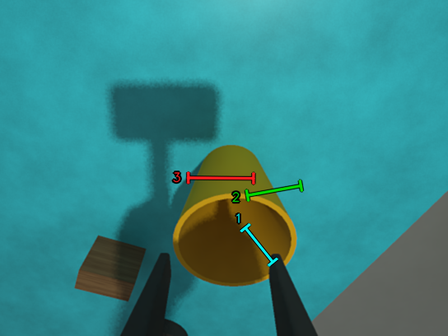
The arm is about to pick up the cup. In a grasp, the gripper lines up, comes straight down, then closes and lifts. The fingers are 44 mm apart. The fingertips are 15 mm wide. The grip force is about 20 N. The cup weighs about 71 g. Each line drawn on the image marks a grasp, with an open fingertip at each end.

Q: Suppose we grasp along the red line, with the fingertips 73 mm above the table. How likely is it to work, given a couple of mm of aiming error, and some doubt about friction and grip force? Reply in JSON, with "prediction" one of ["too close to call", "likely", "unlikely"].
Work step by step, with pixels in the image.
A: Open fingertips: (188, 177) and (253, 178)
Way in: a finger hits the cup at (260, 196).
Answer: {"prediction": "unlikely"}
